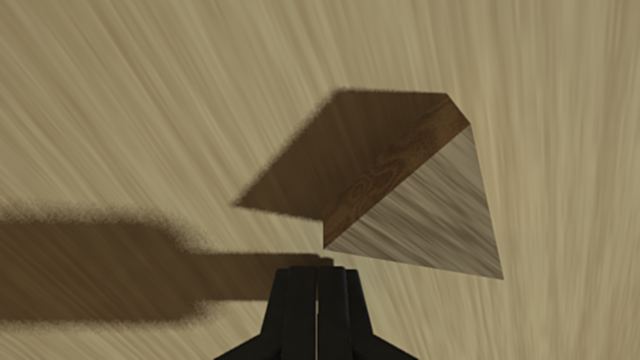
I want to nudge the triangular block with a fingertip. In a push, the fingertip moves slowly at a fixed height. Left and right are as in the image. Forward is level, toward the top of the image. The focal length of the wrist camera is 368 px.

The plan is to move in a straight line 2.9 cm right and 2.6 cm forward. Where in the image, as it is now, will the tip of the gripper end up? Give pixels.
(436, 220)

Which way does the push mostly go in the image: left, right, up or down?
right

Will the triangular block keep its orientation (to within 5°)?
No
